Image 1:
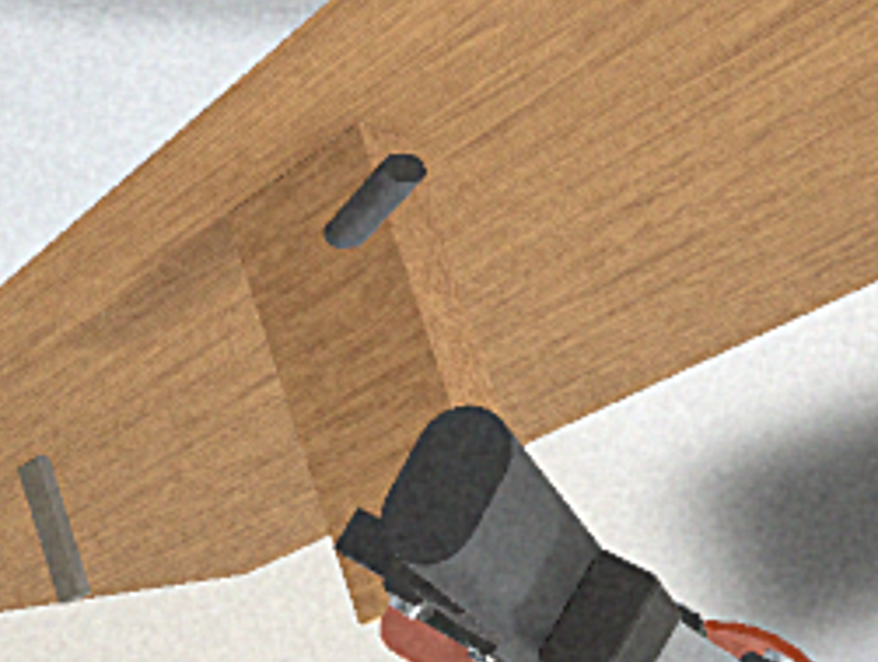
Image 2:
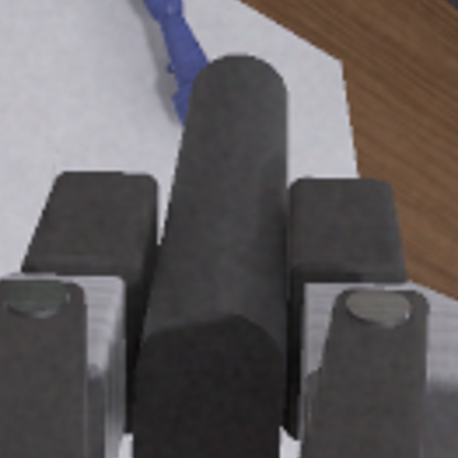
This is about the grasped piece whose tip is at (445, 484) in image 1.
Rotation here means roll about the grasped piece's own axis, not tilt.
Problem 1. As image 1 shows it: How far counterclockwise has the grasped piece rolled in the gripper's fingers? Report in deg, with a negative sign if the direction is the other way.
3
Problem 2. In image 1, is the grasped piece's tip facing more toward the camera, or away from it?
Toward
